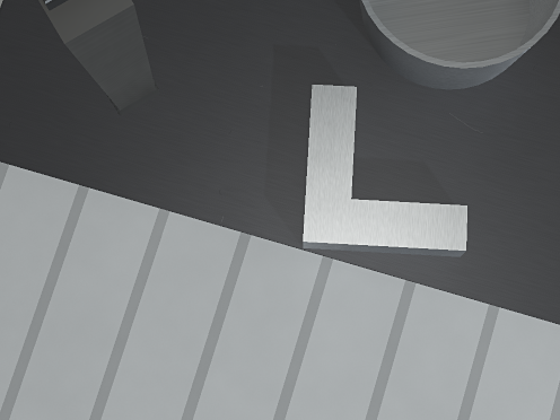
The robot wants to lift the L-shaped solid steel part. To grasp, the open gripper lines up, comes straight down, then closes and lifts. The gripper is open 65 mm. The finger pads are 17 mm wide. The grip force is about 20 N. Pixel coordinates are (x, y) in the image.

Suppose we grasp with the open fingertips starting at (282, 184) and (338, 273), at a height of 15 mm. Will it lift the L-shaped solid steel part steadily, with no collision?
No
